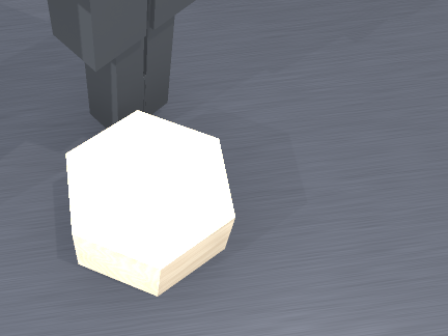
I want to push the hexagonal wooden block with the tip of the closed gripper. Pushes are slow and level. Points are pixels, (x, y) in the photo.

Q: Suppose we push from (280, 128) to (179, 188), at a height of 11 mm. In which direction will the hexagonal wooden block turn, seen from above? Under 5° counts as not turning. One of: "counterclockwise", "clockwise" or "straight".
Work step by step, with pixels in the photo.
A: In the photo, it goes mostly left.
The center of mass is at (147, 202).
The push's line passes through the center of mass.
Pushing left, through the center of mass, slides it with almost no turn.
Answer: straight
